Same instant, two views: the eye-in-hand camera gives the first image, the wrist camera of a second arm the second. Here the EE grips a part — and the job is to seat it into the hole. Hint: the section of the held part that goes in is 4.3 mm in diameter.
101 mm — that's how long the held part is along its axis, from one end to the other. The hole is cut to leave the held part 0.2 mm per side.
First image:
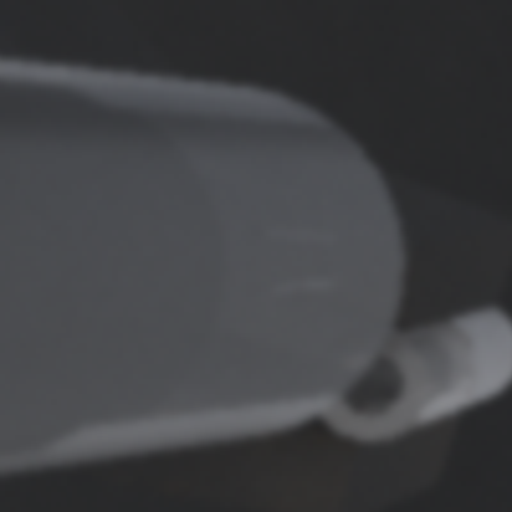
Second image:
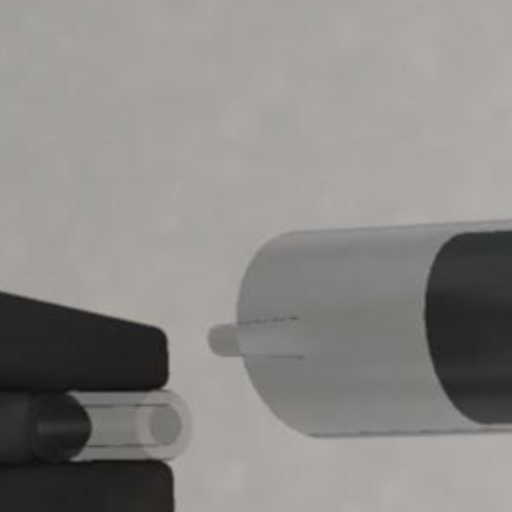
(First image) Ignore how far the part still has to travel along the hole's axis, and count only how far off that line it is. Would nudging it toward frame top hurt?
Yes
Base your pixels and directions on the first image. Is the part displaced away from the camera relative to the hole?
No
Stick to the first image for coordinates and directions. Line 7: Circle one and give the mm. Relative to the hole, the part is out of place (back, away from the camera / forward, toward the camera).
Forward, toward the camera, 2.9 mm
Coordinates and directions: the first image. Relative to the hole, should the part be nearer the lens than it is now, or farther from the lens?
Farther
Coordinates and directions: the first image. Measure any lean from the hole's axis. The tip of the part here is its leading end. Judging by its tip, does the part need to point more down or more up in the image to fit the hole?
up
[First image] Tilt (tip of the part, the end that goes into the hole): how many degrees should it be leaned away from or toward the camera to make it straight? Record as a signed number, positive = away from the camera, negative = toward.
7°
